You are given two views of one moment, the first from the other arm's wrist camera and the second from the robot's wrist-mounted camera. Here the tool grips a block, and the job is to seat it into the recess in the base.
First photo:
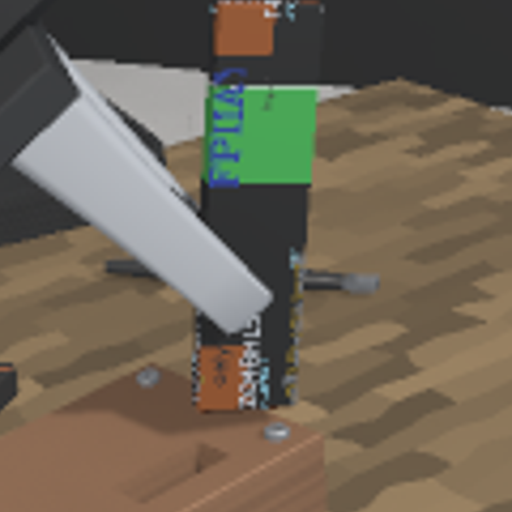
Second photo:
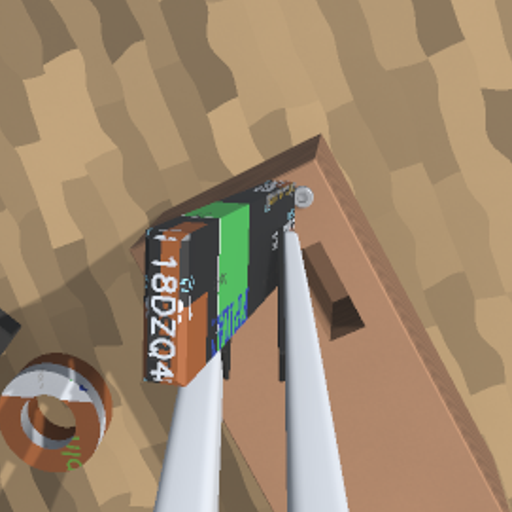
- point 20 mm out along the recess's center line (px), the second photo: [320, 334]
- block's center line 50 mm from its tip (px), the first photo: [260, 109]

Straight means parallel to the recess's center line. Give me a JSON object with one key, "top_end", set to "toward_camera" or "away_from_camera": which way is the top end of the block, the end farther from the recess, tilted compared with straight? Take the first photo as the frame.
{"top_end": "away_from_camera"}

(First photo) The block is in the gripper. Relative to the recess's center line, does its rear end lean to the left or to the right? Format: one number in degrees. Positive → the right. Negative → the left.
7
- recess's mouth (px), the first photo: [171, 471]
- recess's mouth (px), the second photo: [325, 291]

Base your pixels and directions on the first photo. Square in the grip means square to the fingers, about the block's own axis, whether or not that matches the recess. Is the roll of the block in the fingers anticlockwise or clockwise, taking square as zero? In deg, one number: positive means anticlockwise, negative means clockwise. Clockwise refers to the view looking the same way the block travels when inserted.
-2

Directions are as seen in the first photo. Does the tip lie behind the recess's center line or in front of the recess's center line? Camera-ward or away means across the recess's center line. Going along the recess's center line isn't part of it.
behind

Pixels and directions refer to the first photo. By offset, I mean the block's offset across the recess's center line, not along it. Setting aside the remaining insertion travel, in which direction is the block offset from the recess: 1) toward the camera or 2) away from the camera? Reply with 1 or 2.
2
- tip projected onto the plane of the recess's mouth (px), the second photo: [284, 217]
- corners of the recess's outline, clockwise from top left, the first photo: [110, 488], [198, 440], [231, 455], [142, 504]
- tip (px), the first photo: [243, 406]
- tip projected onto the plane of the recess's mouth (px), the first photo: [244, 430]
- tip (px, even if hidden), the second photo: [281, 224]

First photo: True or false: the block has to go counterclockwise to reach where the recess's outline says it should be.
True.
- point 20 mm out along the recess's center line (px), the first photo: [160, 361]

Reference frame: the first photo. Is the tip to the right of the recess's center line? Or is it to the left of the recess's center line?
right
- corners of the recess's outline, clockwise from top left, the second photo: [284, 257], [320, 240], [365, 326], [329, 341]
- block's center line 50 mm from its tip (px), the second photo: [208, 276]

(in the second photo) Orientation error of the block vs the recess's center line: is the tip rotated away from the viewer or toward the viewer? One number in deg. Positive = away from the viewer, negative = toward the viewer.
7
